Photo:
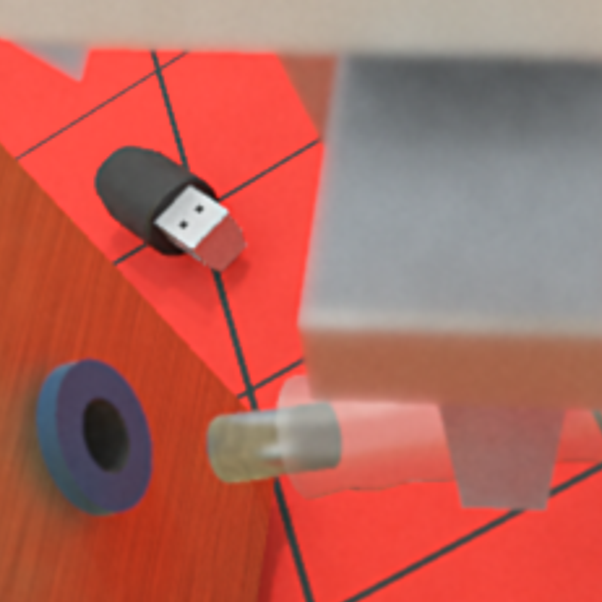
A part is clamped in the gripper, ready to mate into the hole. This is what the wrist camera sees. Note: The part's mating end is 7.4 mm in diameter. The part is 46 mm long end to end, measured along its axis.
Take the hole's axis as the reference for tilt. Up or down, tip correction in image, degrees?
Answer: Down 4°
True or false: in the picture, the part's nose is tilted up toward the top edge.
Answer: True
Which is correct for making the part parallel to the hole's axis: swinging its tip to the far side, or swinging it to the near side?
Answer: far side
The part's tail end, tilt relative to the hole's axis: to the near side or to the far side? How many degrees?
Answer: far side, 4°
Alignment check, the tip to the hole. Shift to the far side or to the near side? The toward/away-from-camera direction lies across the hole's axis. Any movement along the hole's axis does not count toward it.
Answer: near side
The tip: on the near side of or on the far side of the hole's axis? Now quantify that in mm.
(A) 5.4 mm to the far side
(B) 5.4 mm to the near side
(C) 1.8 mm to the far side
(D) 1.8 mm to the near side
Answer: A
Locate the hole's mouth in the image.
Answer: (106, 435)
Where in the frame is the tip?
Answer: (222, 450)
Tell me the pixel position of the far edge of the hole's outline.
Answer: (127, 431)
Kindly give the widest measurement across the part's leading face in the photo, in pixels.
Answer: 67 px
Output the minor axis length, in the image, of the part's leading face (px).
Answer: 30 px
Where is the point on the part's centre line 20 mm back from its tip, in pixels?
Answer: (390, 426)
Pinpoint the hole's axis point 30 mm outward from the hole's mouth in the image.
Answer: (347, 378)
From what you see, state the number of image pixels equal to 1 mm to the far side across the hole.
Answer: 5.3
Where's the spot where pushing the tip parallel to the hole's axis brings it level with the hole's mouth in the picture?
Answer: (143, 467)
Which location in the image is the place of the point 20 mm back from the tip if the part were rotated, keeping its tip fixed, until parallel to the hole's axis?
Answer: (383, 414)
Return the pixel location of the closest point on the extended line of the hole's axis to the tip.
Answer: (186, 416)
